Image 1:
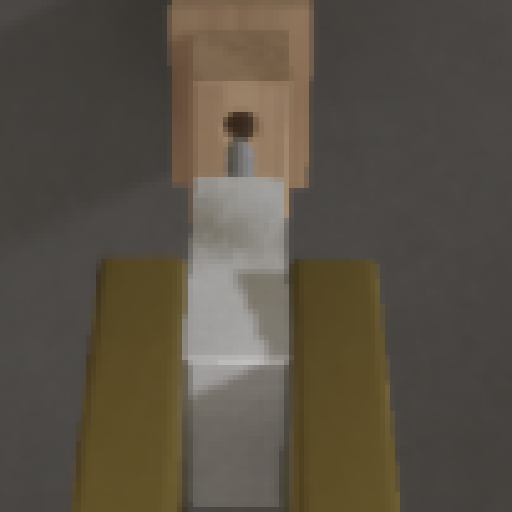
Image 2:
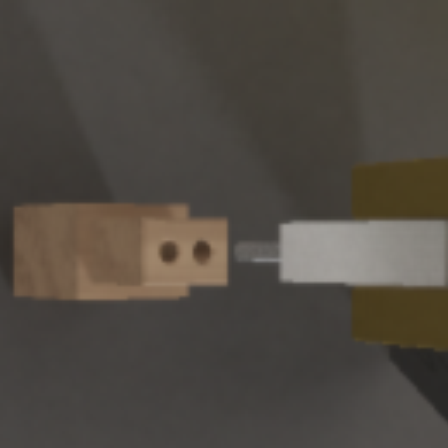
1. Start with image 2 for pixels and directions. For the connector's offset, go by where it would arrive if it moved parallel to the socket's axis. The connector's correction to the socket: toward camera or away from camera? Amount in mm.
Toward camera, 3 mm.
